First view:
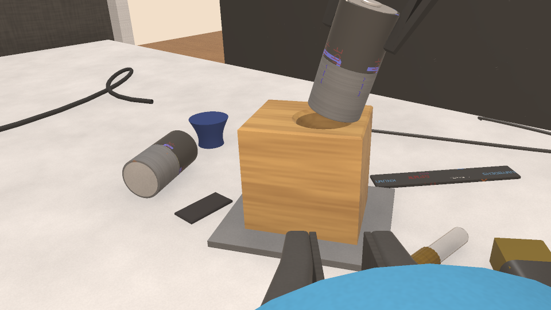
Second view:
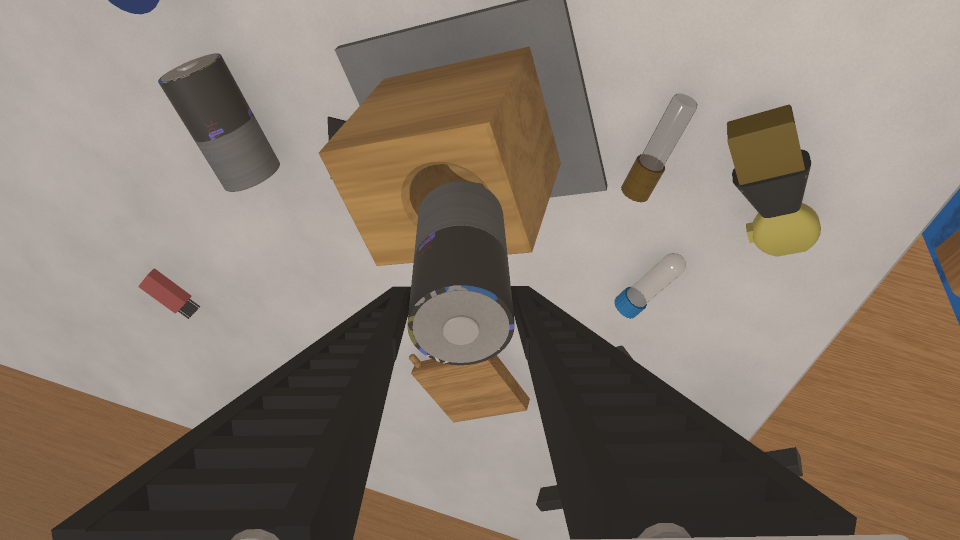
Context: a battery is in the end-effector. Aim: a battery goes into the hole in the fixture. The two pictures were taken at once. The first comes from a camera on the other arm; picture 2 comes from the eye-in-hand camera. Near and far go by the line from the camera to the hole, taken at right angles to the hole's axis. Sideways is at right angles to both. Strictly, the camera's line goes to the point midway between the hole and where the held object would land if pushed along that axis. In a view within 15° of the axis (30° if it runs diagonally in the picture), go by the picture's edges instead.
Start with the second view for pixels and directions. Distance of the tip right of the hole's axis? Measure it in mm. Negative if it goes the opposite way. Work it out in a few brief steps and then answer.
Tip at (460, 218), hole at (448, 205)
Gap along the axis ≈ 5.1 mm
Pushed straight in, it lands at (465, 208)
Its miss has a component of 16.8 px right
Scale that way ≈ 3.22 px/mm
Offset = 16.8 / 3.22 = 5.2 mm
So: 5.2
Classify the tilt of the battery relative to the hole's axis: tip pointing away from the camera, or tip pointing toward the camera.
away
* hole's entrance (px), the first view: (323, 117)
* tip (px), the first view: (333, 109)
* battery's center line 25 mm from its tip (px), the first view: (351, 60)
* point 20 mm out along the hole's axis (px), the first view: (324, 77)
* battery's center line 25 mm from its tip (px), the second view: (460, 266)
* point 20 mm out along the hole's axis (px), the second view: (427, 244)
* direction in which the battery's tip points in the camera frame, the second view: [-0.03, -0.60, 0.80]
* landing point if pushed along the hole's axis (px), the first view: (333, 119)
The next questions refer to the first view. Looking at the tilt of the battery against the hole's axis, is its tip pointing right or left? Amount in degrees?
left, 17°
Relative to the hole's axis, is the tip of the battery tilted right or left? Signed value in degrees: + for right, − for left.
-17
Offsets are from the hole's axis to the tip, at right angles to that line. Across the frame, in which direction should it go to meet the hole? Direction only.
left
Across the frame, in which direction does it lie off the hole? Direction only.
right
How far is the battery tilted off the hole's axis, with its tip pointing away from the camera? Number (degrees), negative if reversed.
4
